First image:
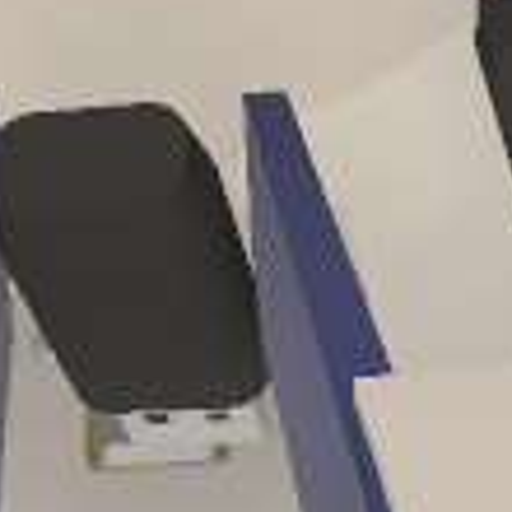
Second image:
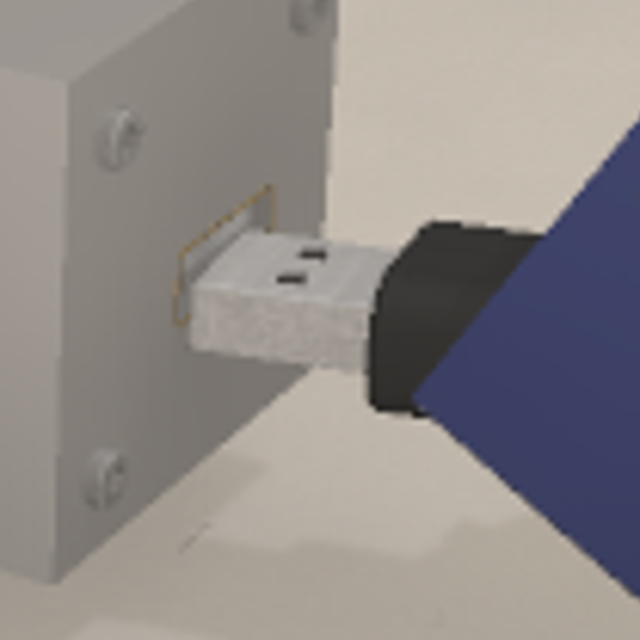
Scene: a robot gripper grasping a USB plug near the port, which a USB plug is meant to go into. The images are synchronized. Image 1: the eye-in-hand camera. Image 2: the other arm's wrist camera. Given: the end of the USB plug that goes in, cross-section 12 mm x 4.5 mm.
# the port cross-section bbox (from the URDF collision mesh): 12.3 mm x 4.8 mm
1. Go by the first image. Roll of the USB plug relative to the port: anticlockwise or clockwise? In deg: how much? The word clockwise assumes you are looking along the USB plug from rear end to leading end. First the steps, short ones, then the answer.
Across its leading end, its midline runs from (135, 422) to (267, 416)
Matched to the port, that would run from (135, 431) to (266, 408)
So it's rolled about 7° clockwise
So: 7° clockwise

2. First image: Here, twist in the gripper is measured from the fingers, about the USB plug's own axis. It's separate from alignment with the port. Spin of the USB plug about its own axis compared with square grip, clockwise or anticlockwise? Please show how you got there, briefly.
Across its leading end, its midline runs from (135, 422) to (267, 416)
Square in the fingers, that would run from (135, 430) to (266, 408)
So it's rolled about 7° clockwise
So: Clockwise

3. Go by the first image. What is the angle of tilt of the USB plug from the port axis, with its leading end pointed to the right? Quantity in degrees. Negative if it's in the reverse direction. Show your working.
Leading end at (200, 419)
30 mm back along its center line: (123, 246)
If it were straight, that would be at (204, 227)
The difference has a component of 80.9 px to the left
At about 13.16 px/mm, that's 80.9 / 13.16 = 6.1 mm
Its rear end leans asin(6.1 / 30) = 12° that way, so its leading end points to the right
So: 12

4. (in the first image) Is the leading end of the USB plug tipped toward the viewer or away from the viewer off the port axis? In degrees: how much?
3° away

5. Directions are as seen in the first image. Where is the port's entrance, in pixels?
(157, 435)

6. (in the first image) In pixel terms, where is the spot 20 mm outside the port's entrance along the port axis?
(155, 316)

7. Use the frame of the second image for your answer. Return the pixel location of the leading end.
(215, 288)

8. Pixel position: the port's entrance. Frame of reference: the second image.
(225, 255)

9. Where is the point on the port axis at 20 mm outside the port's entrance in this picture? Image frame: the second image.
(506, 329)

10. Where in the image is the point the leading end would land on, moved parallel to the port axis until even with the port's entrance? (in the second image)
(195, 283)

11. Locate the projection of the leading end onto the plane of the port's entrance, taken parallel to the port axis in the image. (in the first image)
(200, 427)
